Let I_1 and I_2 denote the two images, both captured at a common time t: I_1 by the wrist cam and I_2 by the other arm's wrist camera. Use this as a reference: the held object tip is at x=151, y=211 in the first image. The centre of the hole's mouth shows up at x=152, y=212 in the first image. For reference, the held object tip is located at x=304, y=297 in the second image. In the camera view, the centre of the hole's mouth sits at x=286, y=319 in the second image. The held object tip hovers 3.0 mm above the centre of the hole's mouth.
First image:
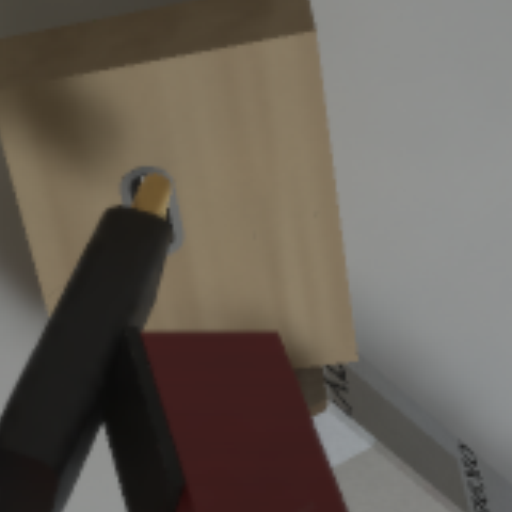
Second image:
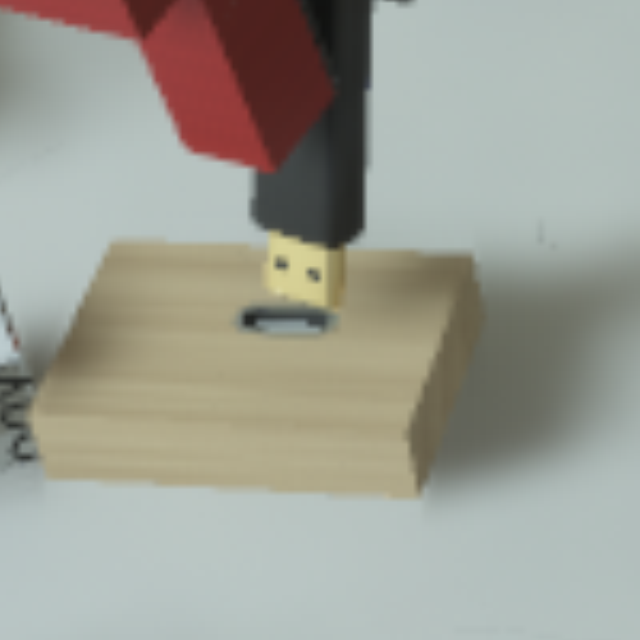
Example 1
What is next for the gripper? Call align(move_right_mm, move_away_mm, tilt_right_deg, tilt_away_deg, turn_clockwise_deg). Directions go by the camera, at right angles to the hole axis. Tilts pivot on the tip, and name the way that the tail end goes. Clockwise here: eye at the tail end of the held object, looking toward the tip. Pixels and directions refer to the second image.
align(-2.2, 1.1, -13, -11, -19)
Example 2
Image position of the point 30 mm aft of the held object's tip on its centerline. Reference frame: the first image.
x=49, y=427
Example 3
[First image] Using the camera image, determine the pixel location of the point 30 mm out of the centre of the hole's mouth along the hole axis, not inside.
x=170, y=459
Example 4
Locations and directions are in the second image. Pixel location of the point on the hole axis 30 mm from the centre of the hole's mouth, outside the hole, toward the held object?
x=224, y=54
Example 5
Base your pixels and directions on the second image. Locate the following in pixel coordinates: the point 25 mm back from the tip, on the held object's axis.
x=312, y=43
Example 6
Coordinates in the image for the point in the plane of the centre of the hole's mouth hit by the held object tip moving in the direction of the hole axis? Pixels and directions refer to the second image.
x=310, y=322
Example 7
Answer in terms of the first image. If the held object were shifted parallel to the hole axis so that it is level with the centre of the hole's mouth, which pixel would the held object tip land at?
x=149, y=190
